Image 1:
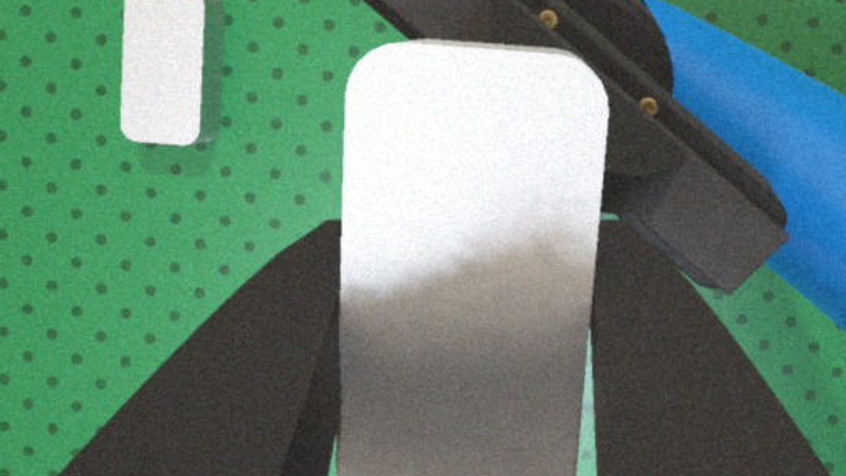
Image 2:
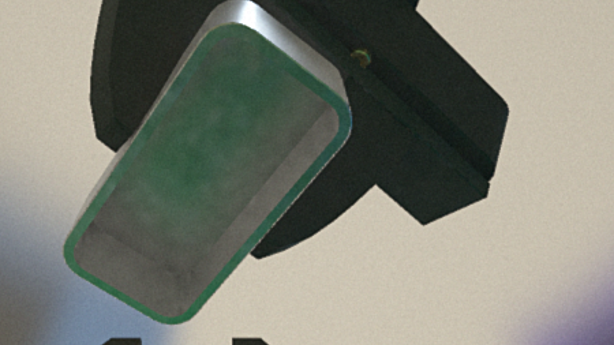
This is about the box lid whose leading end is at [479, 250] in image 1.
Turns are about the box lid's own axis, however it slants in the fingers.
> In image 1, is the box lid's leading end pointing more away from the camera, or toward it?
away
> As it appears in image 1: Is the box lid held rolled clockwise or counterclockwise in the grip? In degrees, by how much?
4° clockwise
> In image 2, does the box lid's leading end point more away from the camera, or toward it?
toward
